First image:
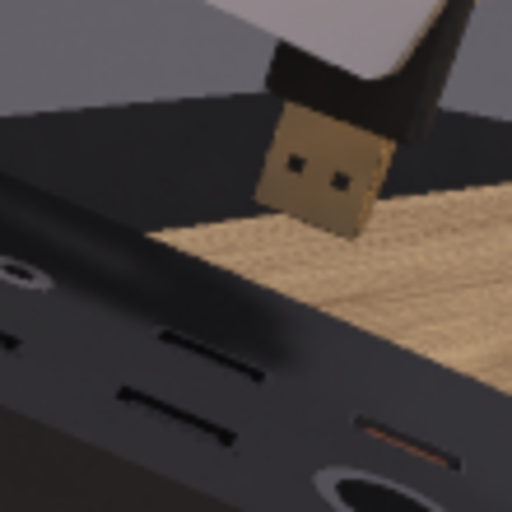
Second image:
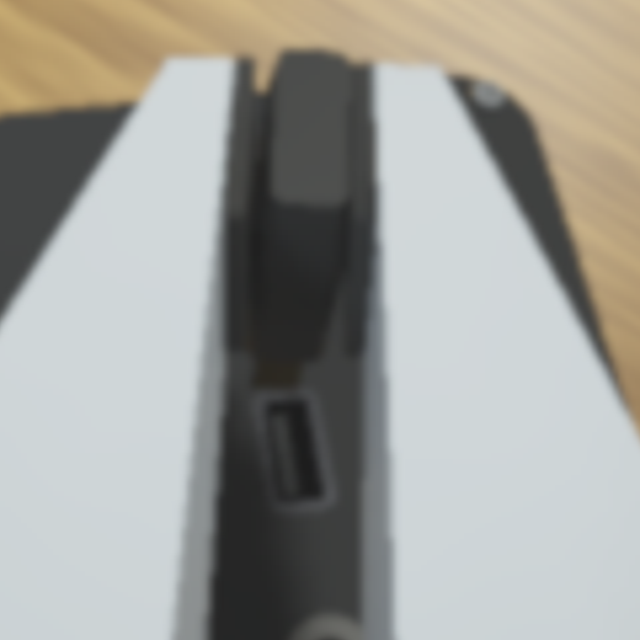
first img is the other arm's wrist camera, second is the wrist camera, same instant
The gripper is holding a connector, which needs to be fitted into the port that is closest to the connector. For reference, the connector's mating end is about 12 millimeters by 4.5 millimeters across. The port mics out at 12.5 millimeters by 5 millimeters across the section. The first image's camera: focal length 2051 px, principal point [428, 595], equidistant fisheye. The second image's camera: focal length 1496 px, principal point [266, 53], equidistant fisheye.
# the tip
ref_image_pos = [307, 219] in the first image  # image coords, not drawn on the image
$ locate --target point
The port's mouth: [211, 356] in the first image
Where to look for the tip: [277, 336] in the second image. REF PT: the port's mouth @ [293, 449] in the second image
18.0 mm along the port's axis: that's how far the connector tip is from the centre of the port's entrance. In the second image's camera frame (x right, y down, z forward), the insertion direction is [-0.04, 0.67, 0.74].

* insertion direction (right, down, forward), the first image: [-0.41, 0.84, 0.35]
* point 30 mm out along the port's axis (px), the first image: [319, 107]
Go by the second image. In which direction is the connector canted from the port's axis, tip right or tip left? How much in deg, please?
left, 2°
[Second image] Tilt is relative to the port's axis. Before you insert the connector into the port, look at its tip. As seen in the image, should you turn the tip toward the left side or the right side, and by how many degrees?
The right side, 2 degrees
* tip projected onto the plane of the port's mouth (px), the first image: [244, 365]
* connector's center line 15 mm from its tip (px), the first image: [352, 89]
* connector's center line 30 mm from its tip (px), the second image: [305, 167]
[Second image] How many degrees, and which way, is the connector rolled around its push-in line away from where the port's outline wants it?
11° clockwise.
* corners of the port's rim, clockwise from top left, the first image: [163, 328], [267, 373], [261, 385], [155, 339]
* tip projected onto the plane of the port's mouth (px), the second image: [270, 422]
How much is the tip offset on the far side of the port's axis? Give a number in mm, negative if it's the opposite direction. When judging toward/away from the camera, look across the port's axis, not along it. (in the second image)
3.0
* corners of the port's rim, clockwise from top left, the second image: [261, 401], [307, 396], [326, 499], [279, 505]
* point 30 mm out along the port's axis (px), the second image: [311, 298]
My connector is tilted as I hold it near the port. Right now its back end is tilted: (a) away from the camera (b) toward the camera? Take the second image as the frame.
b
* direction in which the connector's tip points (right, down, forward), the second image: [-0.07, 0.61, 0.79]
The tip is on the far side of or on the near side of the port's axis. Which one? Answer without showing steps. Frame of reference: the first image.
far side
